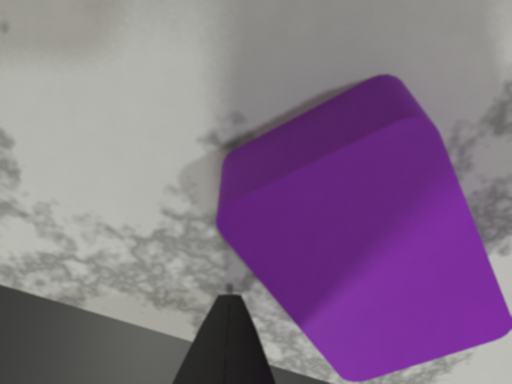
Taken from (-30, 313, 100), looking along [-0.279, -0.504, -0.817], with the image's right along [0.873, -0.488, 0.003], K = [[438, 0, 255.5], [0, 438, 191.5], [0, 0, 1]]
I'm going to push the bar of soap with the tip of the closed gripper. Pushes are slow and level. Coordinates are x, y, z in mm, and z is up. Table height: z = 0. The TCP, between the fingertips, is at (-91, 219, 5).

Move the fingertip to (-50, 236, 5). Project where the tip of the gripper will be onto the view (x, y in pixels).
(327, 221)

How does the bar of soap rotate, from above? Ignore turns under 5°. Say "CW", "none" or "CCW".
CW
